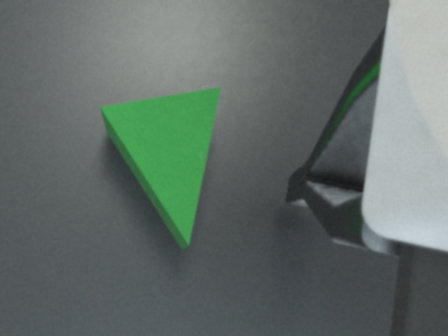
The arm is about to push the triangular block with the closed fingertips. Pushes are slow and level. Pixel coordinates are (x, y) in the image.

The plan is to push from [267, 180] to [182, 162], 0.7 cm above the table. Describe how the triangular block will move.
It slides along with almost no turn.
